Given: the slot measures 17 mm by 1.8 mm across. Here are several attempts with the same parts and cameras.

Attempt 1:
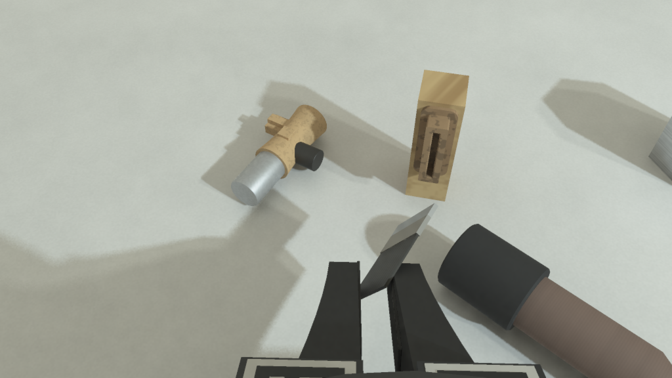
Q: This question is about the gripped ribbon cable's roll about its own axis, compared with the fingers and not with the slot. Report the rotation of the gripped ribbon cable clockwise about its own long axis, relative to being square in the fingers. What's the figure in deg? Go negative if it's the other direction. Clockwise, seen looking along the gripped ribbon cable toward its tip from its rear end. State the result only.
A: +30
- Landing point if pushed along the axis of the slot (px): [428, 149]
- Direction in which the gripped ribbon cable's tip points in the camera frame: [0.51, -0.65, 0.56]
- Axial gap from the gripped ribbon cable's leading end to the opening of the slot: 2.32 cm

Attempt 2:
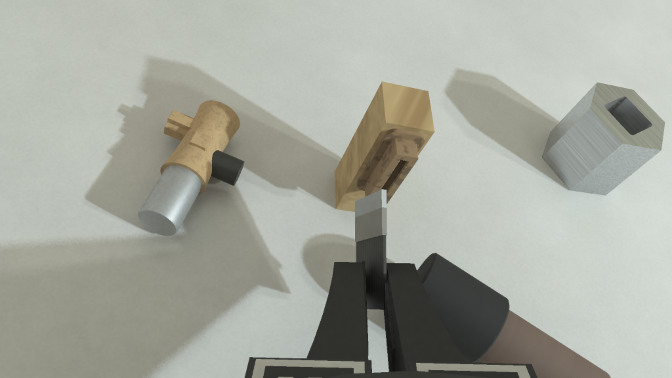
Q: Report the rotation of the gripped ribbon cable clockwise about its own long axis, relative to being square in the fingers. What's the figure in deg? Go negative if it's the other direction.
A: +20
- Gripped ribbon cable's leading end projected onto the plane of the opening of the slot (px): [368, 170]
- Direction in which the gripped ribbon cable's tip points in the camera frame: [0.00, -0.98, 0.19]
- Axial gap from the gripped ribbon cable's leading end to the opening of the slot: 0.72 cm

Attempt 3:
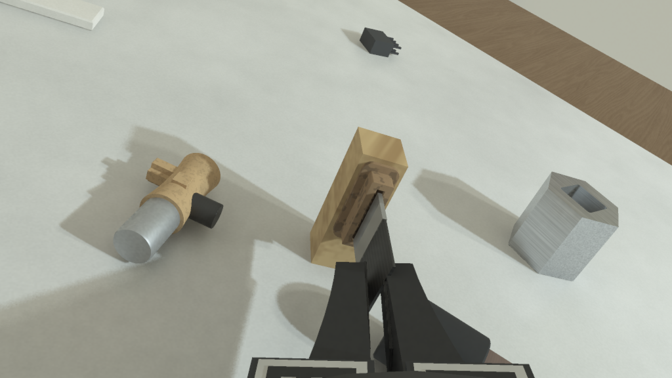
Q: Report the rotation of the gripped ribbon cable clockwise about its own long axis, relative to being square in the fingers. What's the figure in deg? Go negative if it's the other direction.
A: +21
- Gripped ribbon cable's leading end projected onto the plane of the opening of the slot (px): [367, 217]
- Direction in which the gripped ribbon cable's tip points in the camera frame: [-0.06, -0.59, 0.80]
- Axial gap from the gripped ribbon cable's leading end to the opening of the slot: 0.02 cm

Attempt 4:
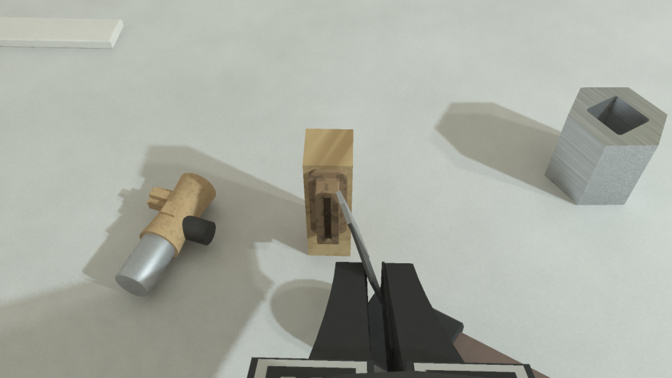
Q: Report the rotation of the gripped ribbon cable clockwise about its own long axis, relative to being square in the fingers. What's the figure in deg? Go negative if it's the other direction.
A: -17
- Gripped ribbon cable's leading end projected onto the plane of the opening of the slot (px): [347, 206]
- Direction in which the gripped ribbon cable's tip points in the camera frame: [-0.26, -0.72, 0.64]
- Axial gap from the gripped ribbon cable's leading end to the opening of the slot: 0.11 cm

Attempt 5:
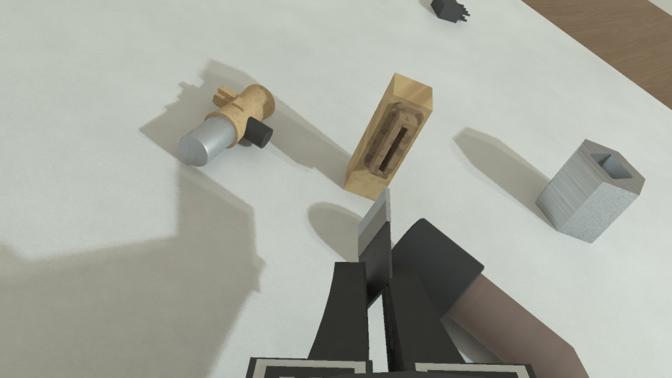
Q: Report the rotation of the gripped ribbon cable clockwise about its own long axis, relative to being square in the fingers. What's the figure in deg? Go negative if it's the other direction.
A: +22
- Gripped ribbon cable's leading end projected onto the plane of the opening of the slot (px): [380, 139]
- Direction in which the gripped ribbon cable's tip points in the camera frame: [0.03, -0.76, 0.65]
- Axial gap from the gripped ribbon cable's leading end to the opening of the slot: 3.01 cm

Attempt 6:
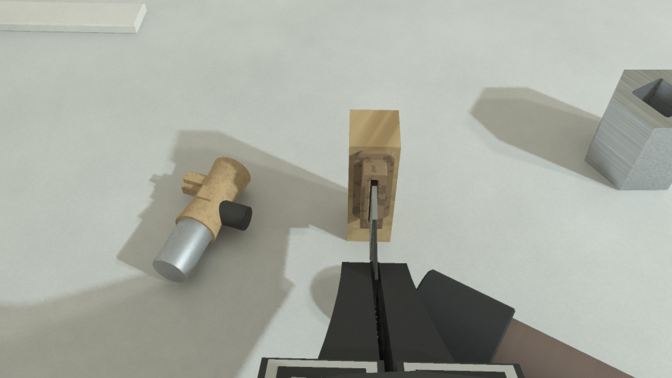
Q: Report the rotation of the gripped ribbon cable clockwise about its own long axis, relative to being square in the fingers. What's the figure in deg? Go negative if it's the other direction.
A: 0
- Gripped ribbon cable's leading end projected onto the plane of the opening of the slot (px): [372, 203]
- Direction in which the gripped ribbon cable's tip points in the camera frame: [0.03, -0.76, 0.65]
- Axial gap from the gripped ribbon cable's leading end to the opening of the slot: 0.14 cm

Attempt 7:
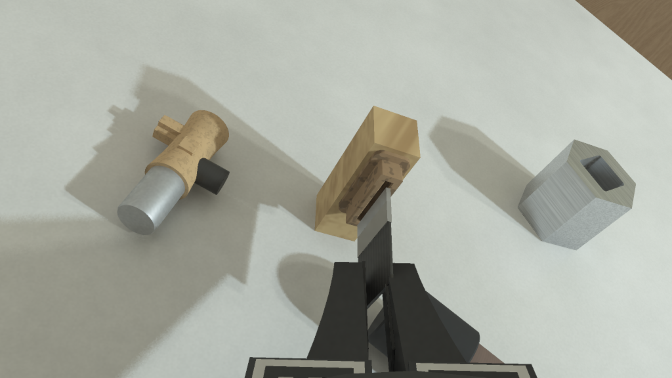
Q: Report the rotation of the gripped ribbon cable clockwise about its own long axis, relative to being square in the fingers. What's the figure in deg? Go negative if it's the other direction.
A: +23
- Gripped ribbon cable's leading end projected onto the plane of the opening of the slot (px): [373, 203]
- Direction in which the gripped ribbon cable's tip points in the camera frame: [0.03, -0.76, 0.65]
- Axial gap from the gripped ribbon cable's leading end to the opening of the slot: 0.15 cm

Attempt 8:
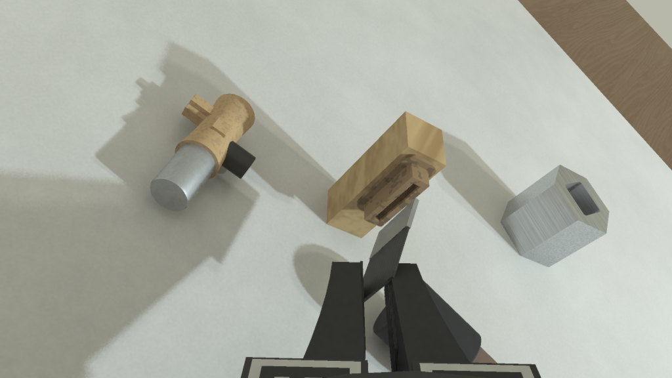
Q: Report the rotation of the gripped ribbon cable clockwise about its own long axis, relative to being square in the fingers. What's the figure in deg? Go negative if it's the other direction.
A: +31
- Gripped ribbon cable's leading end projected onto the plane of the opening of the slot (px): [397, 196]
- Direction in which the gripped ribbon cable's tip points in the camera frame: [0.30, -0.62, 0.72]
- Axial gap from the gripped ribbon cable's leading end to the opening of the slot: 0.67 cm
